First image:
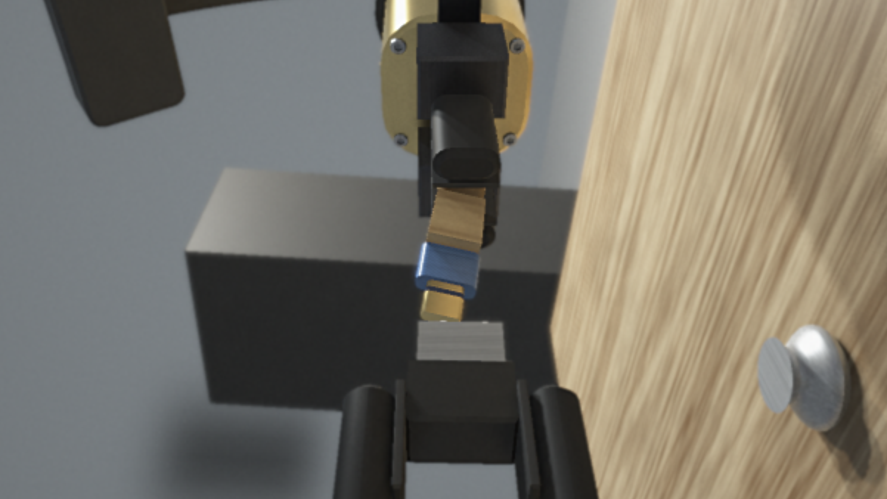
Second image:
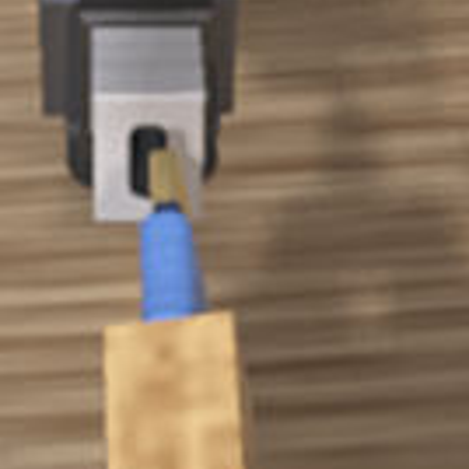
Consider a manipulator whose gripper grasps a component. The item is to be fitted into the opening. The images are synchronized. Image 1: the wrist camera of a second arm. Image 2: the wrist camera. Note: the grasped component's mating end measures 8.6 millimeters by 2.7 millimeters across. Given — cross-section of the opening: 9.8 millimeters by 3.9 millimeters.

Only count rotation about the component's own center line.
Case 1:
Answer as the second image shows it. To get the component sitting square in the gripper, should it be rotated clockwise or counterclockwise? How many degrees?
10 degrees clockwise
